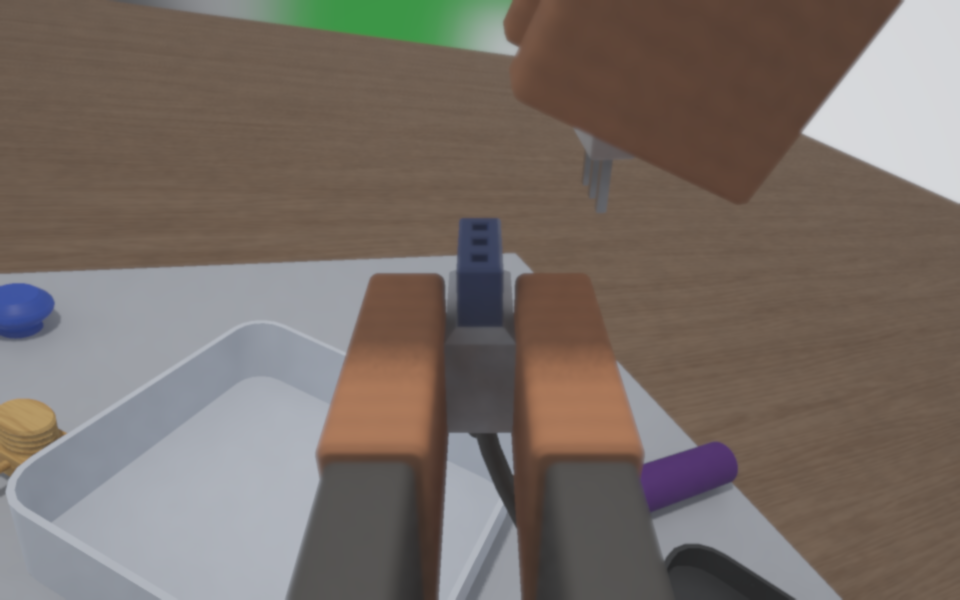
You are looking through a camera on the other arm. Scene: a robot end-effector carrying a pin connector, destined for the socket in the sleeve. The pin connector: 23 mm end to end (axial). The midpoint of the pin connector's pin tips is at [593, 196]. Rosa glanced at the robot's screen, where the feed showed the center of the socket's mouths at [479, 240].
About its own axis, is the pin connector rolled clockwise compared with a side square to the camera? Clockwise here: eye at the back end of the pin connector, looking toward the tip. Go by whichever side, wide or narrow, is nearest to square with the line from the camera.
No
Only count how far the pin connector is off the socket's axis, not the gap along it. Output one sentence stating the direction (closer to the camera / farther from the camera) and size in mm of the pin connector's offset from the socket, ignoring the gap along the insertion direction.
The pin connector is 4.2 mm farther from the camera.
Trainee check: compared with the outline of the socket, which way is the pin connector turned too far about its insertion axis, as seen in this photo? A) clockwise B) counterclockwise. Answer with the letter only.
B
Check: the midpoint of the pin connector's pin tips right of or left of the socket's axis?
Right
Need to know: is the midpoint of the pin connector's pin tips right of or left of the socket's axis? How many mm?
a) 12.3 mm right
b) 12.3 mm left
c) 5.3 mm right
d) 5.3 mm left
a
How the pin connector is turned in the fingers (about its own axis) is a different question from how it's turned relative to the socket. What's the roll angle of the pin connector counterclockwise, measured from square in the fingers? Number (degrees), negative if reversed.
4
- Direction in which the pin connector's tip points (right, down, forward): [0.00, 0.82, 0.57]
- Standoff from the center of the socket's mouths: 4.0 mm
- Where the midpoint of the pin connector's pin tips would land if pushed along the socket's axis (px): [589, 228]
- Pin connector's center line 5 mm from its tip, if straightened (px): [597, 153]
